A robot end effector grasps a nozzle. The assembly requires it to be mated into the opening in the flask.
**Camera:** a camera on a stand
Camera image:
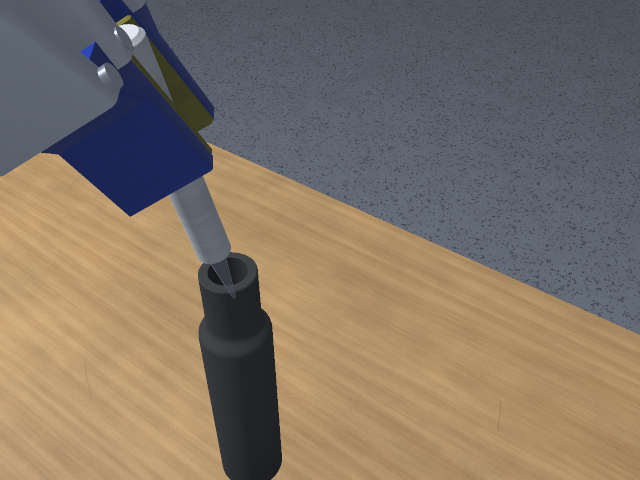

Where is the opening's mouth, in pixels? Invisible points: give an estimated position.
(227, 271)

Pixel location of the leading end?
(234, 297)

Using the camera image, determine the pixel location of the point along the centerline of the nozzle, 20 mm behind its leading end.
(215, 254)

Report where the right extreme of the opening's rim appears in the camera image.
(248, 268)

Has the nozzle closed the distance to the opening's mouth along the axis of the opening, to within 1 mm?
Yes

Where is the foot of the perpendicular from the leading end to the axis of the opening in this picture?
(227, 270)

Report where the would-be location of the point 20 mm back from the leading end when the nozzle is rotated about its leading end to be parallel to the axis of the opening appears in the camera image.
(227, 246)

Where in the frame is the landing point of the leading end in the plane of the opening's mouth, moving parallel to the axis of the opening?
(234, 297)

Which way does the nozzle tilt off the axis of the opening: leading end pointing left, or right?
Right

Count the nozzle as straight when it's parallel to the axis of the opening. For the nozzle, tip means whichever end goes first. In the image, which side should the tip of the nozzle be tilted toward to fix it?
Left

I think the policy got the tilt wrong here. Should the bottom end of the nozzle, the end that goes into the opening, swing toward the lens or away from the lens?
toward

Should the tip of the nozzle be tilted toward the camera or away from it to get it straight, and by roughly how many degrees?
Toward the camera, 6°

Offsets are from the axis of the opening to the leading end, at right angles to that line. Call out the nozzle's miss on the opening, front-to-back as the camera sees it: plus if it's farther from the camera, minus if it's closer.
-12.0 mm

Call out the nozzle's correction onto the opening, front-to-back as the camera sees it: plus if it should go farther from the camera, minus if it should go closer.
+12.0 mm

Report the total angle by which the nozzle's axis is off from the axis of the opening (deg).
12°
